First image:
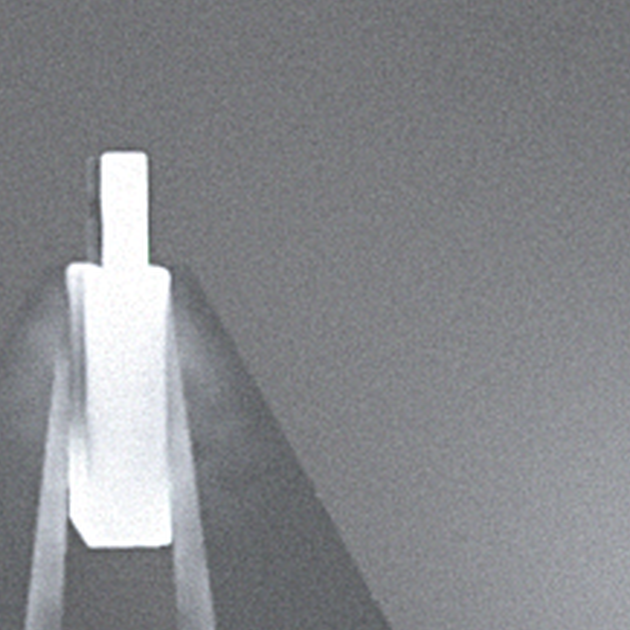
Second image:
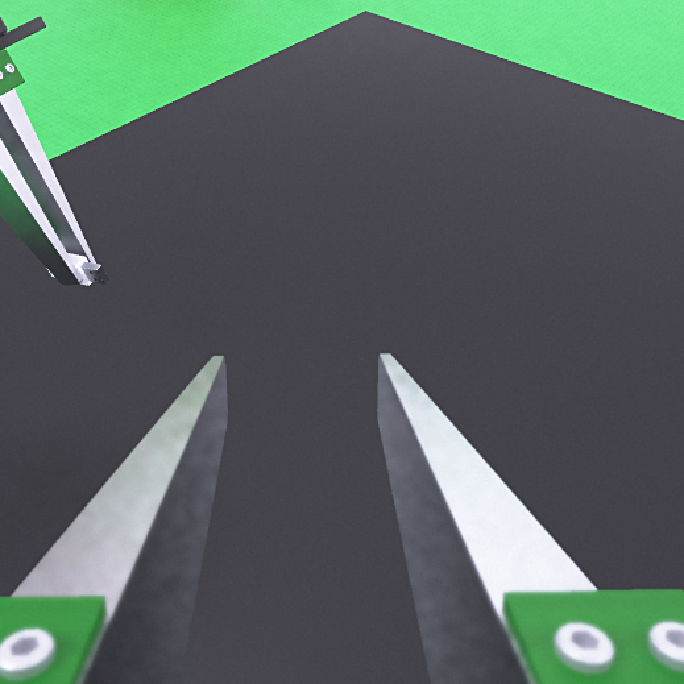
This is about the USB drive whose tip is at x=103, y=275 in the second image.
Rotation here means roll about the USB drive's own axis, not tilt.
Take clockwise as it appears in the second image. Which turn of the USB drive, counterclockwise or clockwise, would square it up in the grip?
Clockwise
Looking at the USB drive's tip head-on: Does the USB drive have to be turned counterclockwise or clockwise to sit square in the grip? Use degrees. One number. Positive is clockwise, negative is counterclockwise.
+9
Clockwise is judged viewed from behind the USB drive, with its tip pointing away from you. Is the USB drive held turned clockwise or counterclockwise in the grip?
Clockwise
